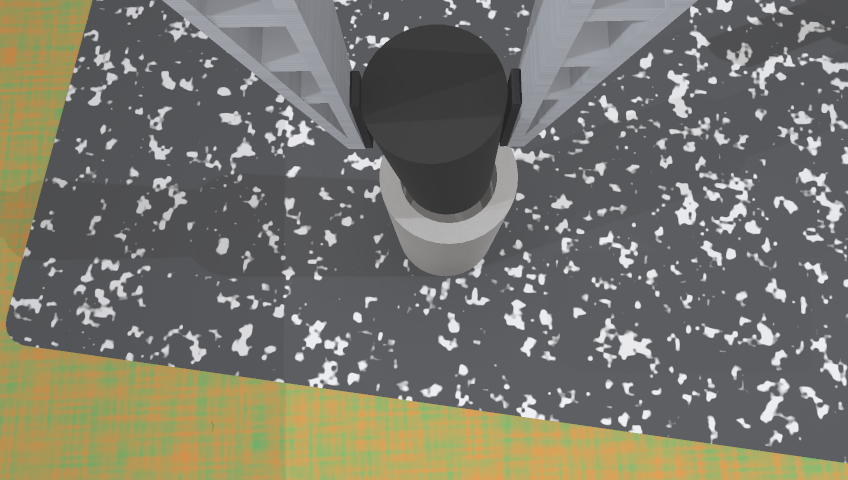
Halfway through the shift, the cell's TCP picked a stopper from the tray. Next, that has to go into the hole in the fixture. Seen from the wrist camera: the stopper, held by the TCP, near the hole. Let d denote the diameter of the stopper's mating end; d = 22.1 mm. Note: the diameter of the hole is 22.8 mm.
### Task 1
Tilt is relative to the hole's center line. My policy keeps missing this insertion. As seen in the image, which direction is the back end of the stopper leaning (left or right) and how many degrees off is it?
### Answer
Left, 4 degrees
